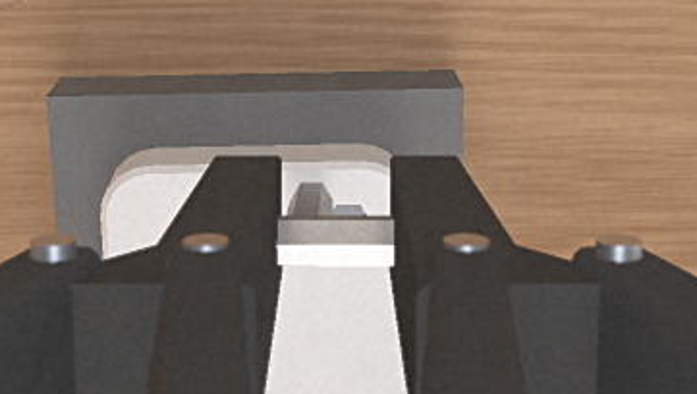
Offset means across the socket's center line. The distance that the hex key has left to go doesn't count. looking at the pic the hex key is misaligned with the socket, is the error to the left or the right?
to the left
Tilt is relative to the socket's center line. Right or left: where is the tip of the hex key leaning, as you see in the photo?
right
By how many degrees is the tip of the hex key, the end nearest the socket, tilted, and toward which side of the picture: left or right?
2° to the right
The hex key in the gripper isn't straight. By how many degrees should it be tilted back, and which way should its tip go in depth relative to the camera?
11°, tip toward the camera
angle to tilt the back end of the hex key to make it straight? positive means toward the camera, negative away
-11°
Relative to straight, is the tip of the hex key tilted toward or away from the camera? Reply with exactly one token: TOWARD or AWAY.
AWAY
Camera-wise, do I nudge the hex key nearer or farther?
farther
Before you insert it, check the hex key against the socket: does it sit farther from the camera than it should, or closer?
Closer
